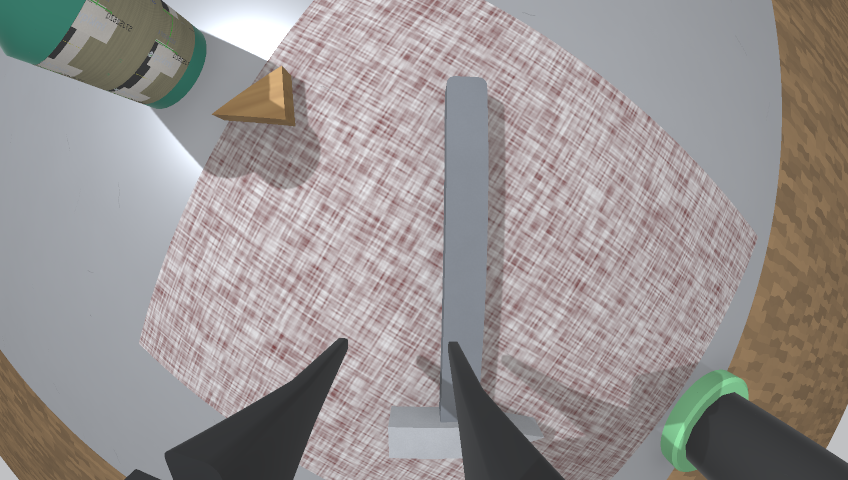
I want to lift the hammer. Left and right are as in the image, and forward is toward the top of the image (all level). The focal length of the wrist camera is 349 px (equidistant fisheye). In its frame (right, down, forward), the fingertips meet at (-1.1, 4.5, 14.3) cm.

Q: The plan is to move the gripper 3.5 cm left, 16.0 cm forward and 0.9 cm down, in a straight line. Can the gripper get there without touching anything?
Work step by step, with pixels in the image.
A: Path of the gripper's tip: (397, 345) to (331, 6)
Height above the table: 4.8 cm to 3.9 cm
Nothing is in the way.
Answer: Yes
